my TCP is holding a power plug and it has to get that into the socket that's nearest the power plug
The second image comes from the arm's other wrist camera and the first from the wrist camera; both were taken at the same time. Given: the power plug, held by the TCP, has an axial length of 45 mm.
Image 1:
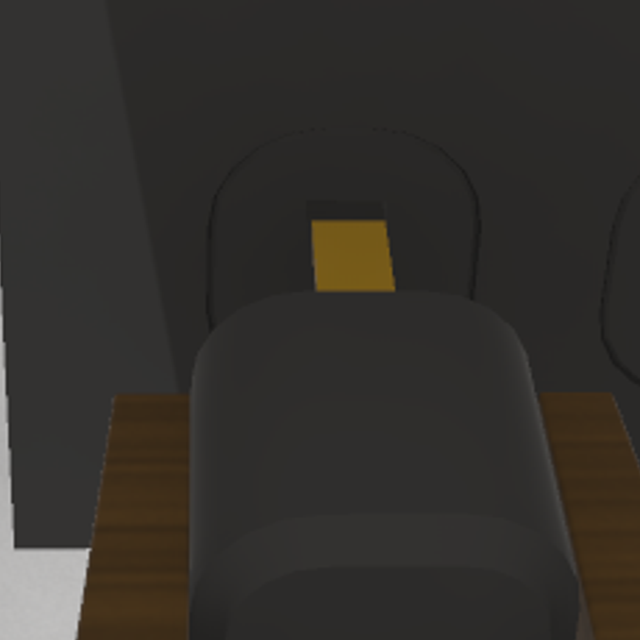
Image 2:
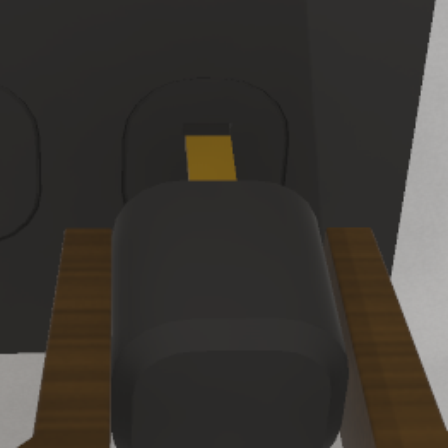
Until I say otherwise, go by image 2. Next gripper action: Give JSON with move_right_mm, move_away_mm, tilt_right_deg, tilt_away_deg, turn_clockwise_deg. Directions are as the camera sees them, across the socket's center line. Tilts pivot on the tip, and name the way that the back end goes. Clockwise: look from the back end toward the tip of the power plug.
{"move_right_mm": 0.0, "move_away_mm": 0.0, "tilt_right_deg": 0, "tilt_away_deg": 0, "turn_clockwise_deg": 0}
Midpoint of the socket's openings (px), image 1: (342, 270)
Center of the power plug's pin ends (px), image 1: (344, 285)
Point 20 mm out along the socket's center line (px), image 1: (358, 419)
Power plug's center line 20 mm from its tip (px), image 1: (360, 436)
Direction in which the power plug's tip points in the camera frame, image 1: [-0.06, -0.51, 0.86]
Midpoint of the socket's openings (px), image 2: (204, 165)
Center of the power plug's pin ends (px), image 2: (205, 175)
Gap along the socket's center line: 2.3 mm
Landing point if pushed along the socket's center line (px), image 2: (204, 165)
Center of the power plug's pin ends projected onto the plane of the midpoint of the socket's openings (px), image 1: (342, 270)

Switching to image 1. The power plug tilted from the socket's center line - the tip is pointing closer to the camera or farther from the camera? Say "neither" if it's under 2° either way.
neither
